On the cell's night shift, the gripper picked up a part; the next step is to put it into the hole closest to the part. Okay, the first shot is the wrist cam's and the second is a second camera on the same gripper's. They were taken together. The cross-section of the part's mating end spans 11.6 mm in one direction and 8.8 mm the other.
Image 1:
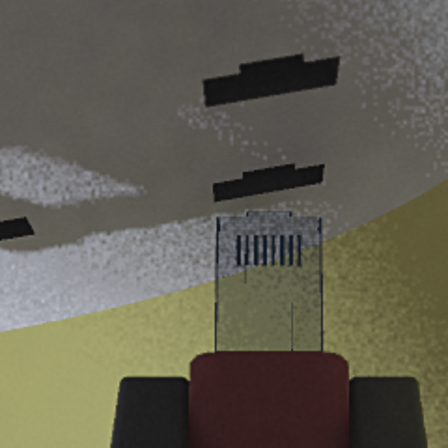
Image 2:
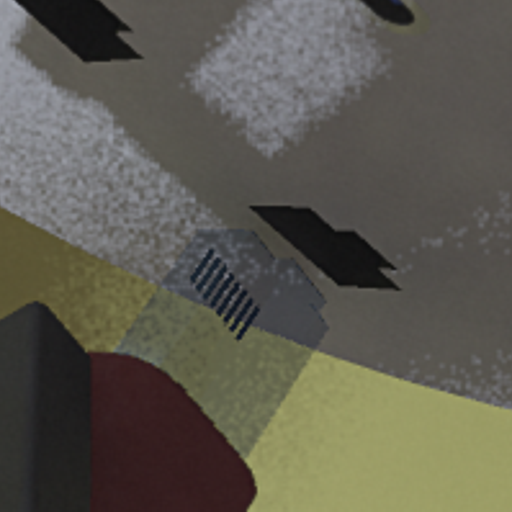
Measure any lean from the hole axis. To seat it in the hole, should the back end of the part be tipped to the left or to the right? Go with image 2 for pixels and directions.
right
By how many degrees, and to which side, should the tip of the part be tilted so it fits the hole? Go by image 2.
8° to the left
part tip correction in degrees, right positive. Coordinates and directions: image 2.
-8
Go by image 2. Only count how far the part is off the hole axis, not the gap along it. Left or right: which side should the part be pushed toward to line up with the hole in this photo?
right
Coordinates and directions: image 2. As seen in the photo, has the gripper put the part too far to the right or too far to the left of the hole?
It has put it too far to the left.
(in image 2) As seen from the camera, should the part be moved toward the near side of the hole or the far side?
near
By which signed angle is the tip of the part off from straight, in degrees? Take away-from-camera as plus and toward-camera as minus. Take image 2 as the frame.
+7°
